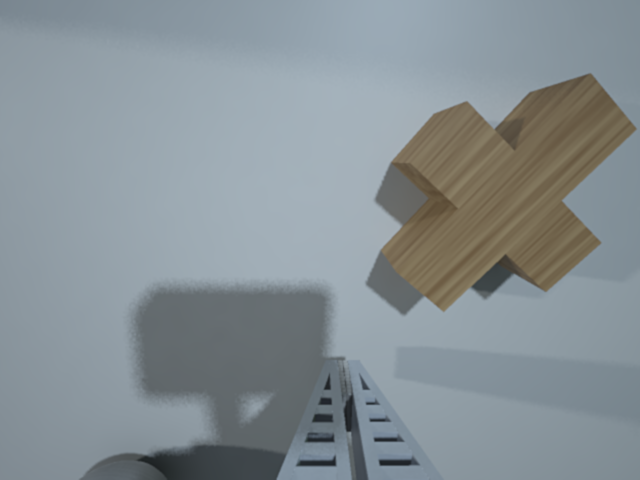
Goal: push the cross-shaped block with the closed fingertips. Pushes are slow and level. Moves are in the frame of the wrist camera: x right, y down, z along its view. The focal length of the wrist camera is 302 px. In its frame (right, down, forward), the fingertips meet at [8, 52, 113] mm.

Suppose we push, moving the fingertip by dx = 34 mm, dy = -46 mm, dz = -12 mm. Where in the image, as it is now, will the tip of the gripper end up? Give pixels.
[445, 258]

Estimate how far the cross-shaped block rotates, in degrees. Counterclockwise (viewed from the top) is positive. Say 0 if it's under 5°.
0

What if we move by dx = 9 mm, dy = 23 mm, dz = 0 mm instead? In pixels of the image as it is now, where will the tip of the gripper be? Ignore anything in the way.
[366, 437]

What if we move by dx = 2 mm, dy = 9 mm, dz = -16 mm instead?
[350, 428]
